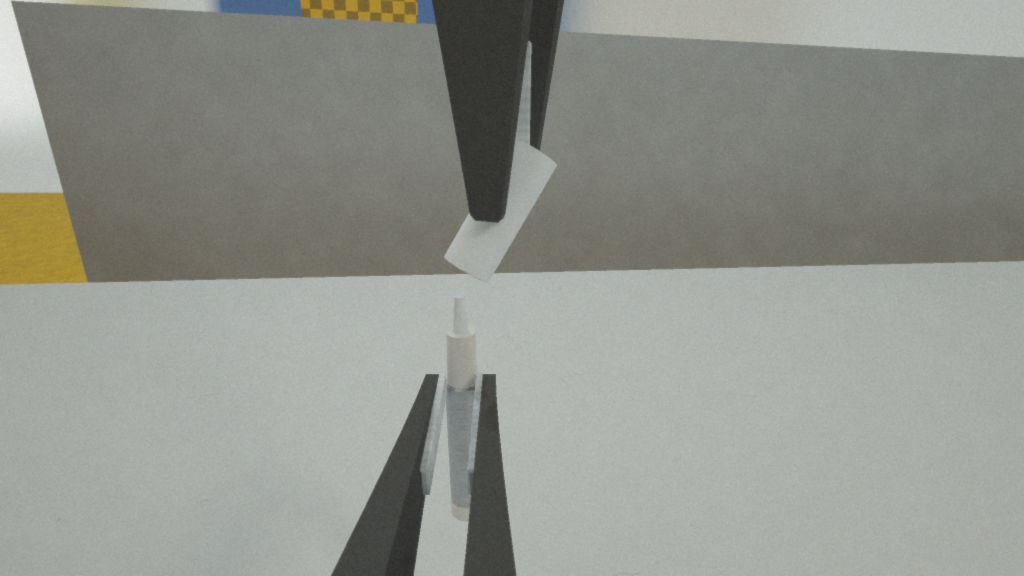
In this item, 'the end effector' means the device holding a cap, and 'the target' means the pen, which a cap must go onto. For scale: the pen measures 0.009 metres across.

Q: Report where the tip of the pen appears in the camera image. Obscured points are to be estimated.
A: (459, 295)
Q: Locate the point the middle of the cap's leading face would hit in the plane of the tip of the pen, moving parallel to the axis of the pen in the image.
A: (467, 300)
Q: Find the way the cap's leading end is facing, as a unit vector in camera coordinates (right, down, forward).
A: [-0.51, 0.86, 0.09]
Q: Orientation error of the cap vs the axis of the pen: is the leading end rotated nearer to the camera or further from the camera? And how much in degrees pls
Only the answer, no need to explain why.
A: Nearer, 15°
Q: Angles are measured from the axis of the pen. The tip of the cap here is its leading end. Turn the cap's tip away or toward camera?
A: away
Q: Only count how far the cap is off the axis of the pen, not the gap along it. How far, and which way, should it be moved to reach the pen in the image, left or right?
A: 2.0 mm left
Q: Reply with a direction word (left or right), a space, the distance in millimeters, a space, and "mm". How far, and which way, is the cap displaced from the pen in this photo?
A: right 2.0 mm
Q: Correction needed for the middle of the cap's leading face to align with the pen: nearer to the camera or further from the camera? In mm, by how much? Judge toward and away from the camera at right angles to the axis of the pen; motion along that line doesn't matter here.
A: Further, 2.8 mm
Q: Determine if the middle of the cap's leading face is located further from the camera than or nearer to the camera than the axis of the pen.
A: Nearer
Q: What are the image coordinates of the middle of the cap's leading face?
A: (466, 270)
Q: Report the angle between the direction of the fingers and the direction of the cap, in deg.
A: 35°
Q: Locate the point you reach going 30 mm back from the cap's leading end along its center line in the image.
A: (524, 168)
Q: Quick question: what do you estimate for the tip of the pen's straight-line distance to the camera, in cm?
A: 15.2 cm
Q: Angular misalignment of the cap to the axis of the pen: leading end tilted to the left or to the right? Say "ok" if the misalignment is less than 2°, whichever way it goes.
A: Left
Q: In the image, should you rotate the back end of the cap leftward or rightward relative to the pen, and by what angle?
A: Leftward, 32°
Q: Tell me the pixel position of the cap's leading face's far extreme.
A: (462, 265)
